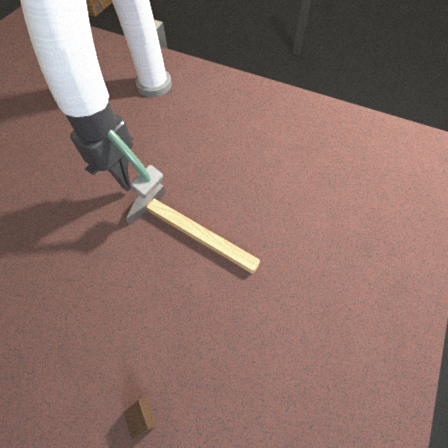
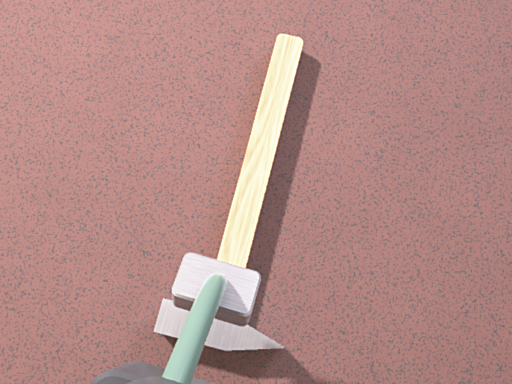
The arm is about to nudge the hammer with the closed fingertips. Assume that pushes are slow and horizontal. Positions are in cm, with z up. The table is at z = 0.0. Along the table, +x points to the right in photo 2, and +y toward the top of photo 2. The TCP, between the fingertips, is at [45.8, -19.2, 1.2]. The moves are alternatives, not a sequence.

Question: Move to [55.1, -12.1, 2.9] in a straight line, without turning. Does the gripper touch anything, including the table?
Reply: Yes

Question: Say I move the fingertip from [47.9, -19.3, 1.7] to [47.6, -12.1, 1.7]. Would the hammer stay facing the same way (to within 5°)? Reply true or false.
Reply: true

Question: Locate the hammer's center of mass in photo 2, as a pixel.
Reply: [216, 304]

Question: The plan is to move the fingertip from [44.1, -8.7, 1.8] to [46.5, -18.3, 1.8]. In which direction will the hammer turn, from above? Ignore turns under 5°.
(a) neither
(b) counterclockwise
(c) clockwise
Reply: b

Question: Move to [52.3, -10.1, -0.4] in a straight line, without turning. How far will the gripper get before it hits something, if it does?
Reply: About 3.4 cm

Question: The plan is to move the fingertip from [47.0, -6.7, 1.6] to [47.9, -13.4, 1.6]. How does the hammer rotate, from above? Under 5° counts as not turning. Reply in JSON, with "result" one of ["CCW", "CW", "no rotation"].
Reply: {"result": "CW"}
